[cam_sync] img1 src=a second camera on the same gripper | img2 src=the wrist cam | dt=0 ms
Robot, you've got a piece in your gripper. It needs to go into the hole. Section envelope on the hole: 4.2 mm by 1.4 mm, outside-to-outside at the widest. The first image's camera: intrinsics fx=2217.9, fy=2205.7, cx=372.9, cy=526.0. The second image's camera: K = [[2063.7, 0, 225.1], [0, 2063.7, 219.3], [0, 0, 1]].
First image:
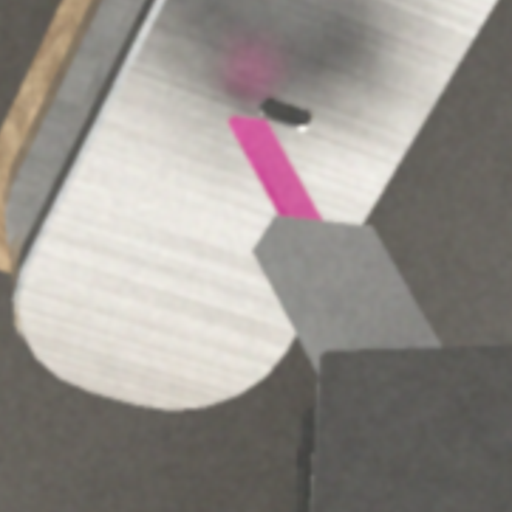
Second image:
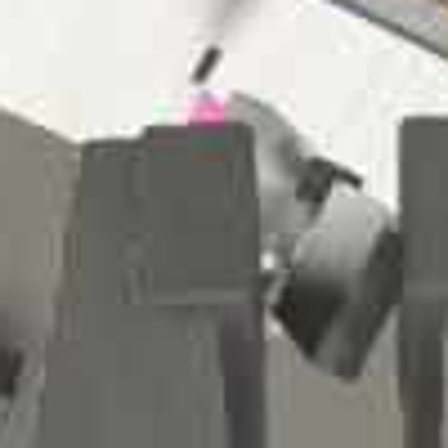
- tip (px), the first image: (247, 122)
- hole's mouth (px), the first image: (286, 114)
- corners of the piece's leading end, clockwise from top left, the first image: (230, 114), (270, 120), (264, 129), (224, 124)
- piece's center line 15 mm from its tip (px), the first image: (328, 267)
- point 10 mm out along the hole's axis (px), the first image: (306, 188)
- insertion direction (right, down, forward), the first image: [-0.18, -0.67, 0.72]
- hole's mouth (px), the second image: (206, 67)
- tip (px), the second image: (197, 107)
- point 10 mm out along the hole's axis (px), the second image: (202, 123)
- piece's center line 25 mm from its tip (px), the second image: (265, 186)
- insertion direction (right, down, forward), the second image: [0.02, -0.53, 0.85]
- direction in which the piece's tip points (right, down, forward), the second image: [-0.22, -0.29, 0.93]
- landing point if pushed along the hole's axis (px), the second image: (198, 98)
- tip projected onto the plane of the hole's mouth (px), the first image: (244, 109)
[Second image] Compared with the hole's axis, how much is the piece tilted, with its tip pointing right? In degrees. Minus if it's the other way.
-13
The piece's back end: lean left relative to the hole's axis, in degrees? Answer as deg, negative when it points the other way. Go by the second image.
-13
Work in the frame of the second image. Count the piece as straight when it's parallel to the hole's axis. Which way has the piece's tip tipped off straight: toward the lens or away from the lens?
Away from the lens, by 16°.
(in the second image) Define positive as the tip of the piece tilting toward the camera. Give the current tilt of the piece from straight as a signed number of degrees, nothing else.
-16
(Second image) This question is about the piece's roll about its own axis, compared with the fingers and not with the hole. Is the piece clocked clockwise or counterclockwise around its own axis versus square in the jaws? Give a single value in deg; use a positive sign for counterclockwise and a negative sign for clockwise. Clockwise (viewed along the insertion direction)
-29
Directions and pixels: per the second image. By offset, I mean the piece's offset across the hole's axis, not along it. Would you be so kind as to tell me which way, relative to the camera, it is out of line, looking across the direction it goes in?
Away from the camera
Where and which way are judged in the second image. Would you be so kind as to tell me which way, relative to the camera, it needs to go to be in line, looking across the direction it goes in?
Toward the camera
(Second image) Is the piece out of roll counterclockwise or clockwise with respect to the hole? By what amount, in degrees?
0 degrees
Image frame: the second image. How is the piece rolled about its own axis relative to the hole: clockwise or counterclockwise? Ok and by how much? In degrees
0 degrees
